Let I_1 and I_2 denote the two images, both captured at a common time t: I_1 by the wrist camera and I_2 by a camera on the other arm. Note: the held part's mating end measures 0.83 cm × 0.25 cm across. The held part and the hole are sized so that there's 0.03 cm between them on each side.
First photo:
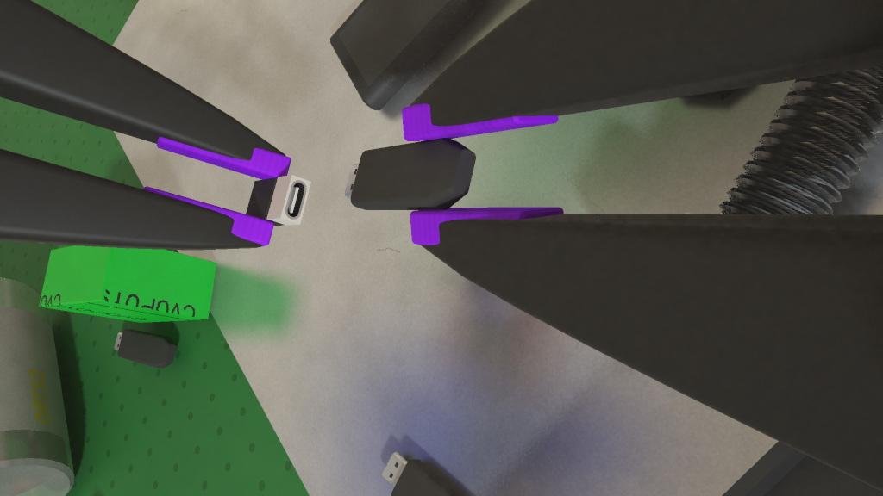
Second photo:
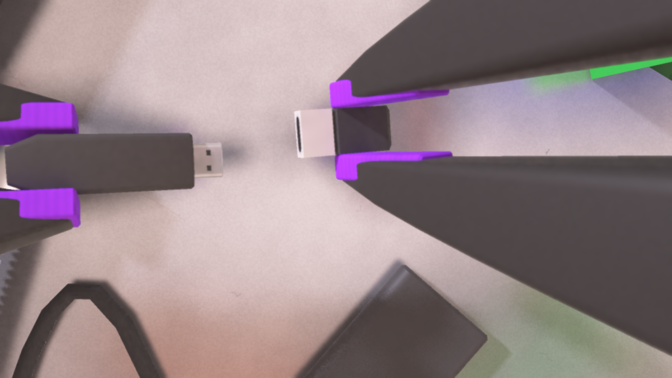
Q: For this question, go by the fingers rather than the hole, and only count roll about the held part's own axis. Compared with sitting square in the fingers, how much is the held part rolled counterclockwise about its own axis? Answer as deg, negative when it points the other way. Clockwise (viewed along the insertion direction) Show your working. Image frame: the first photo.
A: Across its tip, its midline runs from x=347, y=198 to x=356, y=164
Square in the fingers, that would run from x=353, y=198 to x=350, y=163
So it's rolled about 21° clockwise
Final answer: -21
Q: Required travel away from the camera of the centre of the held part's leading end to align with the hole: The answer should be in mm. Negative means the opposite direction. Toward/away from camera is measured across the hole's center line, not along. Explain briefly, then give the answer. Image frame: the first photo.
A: The first photo: tip at x=352, y=181, hole at x=296, y=199
The second photo: tip at x=221, y=160, hole at x=298, y=134
Let g be the gap along the axis, d the offset away from the first photo's camera, and s the offset downward in the first photo
s ≈ -2.8 mm
In the first photo it looks 13.2 mm out along the axis: 0.45 g + 0.89 d + 0.02 s = 13.2
In the second photo it looks 19.1 mm out along the axis: 0.97 g + 0.23 d + 0.11 s = 19.1
Solving: g = 18.7 mm, d = 5.4 mm
Final answer: -5.4
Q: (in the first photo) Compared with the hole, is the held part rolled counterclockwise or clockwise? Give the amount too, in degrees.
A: counterclockwise, 2°
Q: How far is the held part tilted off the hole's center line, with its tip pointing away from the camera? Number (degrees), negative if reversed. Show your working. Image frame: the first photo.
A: Tip at x=352, y=181
30 mm back along its center line: x=420, y=175
If it were straight, that would be at x=431, y=170
The difference has a component of 10.8 px toward the camera
At about 3.99 px/mm, that's 10.8 / 3.99 = 2.7 mm
Its back end leans asin(2.7 / 30) = 5° that way, so its tip points away from the camera
Final answer: 5
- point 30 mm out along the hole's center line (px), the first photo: x=359, y=193
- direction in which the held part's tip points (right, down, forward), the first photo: [-0.55, -0.04, 0.83]
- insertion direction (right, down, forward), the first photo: [-0.62, 0.00, 0.78]
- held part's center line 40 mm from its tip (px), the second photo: x=32, y=165
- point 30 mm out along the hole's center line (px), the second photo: x=171, y=143
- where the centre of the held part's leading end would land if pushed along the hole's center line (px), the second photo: x=296, y=153
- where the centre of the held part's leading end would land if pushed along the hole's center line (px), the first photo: x=313, y=186
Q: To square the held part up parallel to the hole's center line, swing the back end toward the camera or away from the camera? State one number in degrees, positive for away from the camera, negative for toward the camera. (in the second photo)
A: 4
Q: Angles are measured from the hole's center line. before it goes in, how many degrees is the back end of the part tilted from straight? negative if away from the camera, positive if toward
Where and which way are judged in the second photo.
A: +4°
